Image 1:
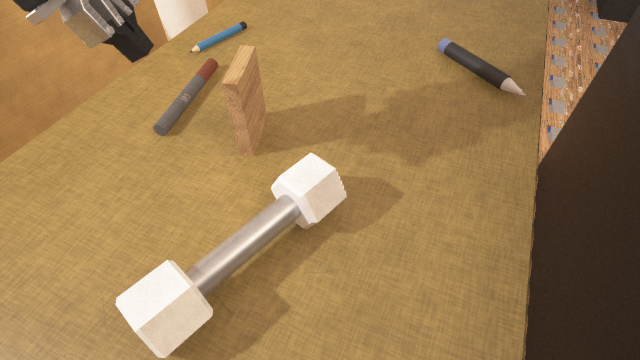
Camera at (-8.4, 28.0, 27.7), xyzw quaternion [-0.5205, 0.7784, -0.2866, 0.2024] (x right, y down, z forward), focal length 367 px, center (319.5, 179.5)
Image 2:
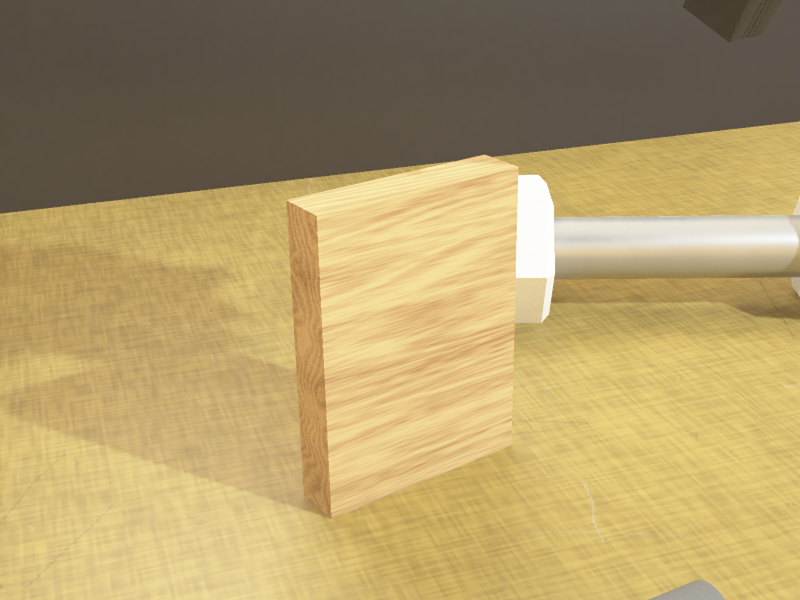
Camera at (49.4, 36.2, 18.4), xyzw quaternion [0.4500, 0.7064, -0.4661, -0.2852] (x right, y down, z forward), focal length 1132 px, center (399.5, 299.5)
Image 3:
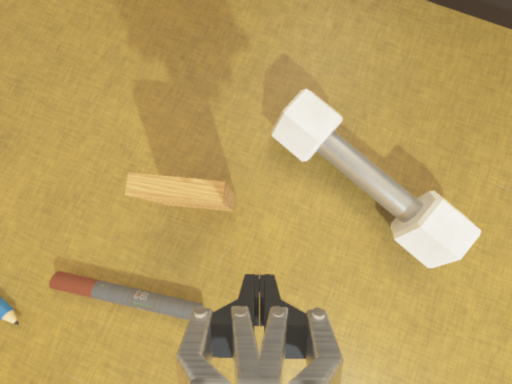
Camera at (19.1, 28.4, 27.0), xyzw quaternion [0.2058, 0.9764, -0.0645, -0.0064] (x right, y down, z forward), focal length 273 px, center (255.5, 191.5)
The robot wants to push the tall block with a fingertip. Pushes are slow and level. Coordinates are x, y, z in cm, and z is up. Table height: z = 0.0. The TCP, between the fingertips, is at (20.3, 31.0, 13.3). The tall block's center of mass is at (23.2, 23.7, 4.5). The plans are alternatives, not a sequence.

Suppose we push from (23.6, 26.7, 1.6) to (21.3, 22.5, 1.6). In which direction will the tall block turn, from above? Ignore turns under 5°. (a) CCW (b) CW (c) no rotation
a

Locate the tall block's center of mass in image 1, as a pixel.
(247, 102)

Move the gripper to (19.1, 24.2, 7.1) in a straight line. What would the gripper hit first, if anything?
The tall block

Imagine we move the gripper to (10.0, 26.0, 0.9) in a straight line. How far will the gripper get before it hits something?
About 14.7 cm
